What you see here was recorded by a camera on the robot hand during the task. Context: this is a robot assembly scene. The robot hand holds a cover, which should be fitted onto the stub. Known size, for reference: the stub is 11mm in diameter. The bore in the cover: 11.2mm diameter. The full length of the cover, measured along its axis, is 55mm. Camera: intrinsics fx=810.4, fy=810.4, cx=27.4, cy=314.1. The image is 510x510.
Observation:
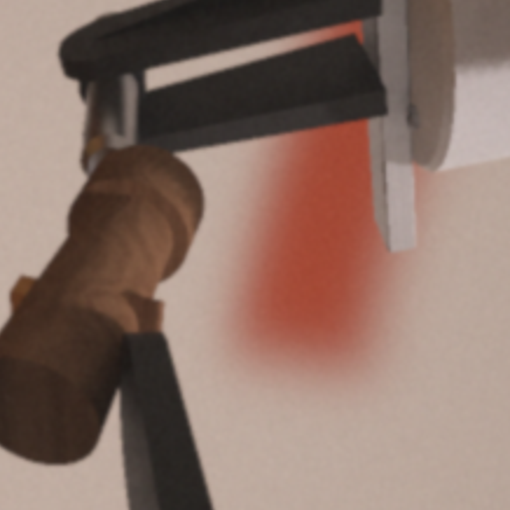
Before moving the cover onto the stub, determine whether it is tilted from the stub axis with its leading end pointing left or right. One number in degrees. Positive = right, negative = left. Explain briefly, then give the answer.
Leading end at (145, 198)
50 mm back along its center line: (43, 389)
If it were straight, that would be at (151, 406)
The difference has a component of 108.6 px left
At about 7.84 px/mm, that's 108.6 / 7.84 = 13.9 mm
Its tail end leans asin(13.9 / 50) = 16° that way, so its leading end points right
Answer: 16
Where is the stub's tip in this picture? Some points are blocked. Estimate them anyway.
(109, 165)
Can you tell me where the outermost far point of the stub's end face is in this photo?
(109, 183)
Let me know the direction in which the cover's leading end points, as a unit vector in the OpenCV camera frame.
[0.37, -0.60, 0.71]
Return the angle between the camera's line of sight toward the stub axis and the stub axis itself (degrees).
29°
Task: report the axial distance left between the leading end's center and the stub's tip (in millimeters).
11.1 mm
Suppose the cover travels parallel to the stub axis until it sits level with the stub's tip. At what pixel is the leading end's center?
(145, 166)
